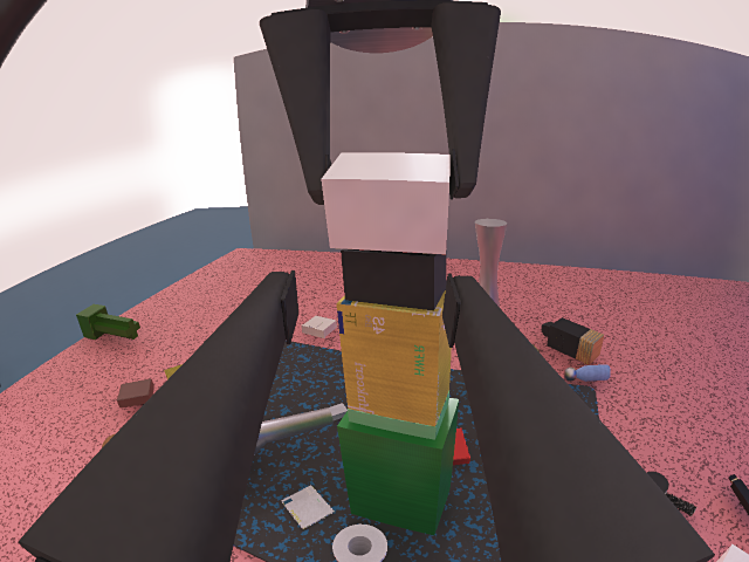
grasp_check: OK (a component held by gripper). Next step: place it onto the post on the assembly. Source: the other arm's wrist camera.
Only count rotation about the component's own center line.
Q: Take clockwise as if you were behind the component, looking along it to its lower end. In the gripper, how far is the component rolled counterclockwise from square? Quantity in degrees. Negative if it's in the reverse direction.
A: -10.2
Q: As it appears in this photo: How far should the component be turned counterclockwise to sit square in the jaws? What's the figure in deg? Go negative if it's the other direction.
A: 10.2
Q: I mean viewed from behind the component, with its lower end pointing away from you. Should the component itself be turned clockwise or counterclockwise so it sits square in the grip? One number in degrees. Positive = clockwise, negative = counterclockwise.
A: -10.2
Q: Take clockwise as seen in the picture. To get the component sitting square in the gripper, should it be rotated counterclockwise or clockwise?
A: counterclockwise
